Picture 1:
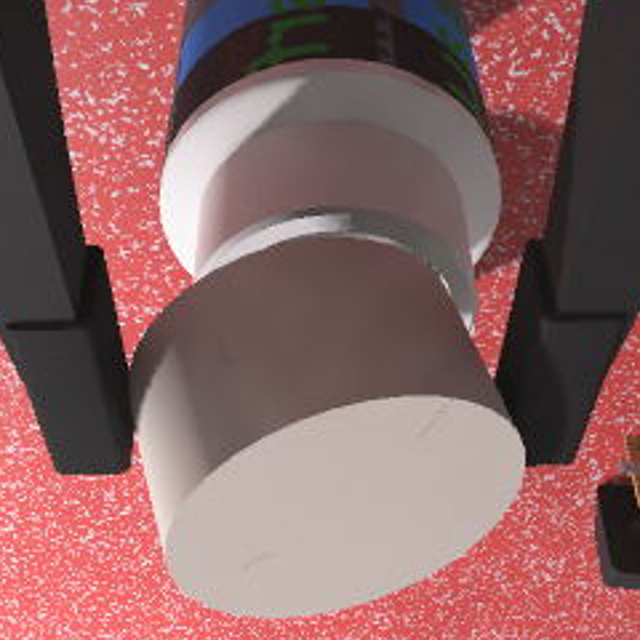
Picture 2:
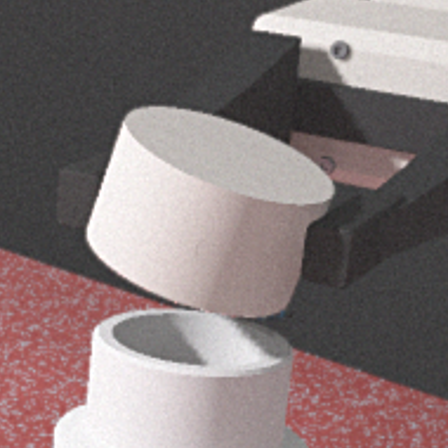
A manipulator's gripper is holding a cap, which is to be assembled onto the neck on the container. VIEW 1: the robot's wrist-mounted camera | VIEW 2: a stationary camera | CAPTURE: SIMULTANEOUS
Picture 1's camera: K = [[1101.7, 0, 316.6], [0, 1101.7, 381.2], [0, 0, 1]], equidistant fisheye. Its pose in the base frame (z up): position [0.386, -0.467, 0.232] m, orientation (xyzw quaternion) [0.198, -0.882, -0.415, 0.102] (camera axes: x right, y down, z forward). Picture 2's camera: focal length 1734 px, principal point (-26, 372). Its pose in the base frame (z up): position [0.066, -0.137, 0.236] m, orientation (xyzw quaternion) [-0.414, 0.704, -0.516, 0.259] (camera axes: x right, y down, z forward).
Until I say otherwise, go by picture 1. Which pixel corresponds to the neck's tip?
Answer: (334, 318)

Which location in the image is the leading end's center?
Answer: (294, 363)

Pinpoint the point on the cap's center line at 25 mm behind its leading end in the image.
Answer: (348, 516)

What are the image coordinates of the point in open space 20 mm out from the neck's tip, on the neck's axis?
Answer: (338, 428)

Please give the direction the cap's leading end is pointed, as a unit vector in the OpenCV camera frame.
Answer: [-0.27, -0.74, 0.61]

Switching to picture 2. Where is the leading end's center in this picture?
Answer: (187, 264)

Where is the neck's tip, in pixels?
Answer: (193, 338)

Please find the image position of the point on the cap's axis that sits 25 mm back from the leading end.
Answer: (228, 156)

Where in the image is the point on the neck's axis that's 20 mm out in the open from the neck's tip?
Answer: (203, 246)

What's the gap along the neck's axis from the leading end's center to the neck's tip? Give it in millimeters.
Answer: 13.7 mm

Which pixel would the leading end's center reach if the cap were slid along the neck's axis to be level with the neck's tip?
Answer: (181, 326)

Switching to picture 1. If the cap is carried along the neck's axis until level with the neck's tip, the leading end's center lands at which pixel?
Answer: (293, 289)

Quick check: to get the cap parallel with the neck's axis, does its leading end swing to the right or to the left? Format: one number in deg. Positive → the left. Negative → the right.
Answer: -15

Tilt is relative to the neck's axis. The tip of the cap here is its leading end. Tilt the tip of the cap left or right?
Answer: Right

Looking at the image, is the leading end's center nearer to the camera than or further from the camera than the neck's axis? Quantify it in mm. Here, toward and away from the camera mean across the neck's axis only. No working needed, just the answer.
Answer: nearer, 6.1 mm

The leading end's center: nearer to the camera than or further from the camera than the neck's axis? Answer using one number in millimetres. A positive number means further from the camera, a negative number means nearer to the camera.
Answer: -6.1

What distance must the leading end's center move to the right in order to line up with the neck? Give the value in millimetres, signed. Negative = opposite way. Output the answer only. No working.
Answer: 5.8

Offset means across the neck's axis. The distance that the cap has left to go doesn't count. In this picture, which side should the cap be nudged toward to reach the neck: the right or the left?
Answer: It should be nudged toward the right.
